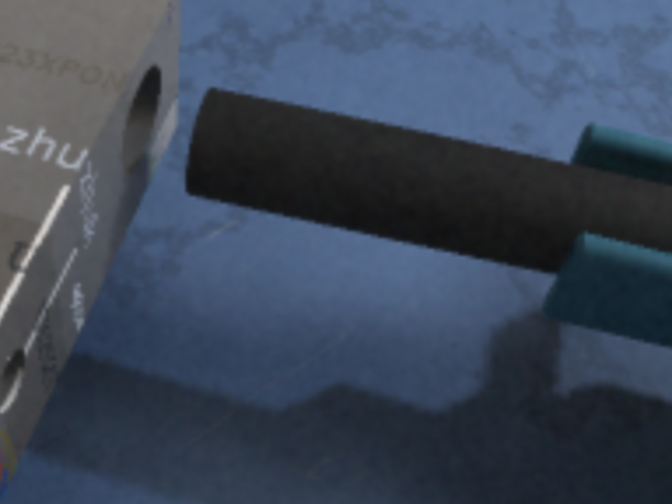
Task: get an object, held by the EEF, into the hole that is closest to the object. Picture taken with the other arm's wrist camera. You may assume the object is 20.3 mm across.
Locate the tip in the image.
(200, 141)
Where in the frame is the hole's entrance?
(142, 120)
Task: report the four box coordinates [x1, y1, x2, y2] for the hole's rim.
[121, 64, 161, 174]
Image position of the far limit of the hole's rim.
(154, 123)
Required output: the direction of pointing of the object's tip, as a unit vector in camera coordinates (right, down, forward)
[-0.96, -0.21, 0.20]
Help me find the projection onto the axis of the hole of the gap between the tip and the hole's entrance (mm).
10.2 mm
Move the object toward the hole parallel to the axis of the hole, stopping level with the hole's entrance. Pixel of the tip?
(148, 127)
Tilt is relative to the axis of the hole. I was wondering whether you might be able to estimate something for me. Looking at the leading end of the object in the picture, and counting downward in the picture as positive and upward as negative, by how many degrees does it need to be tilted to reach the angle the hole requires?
-3°
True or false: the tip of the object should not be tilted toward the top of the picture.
False
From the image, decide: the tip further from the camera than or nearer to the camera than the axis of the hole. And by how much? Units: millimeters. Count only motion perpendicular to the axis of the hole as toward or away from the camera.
Hard to tell from this view: somewhere between 4.0 mm further and 16.0 mm further. I'd look again from closer, or from another side.
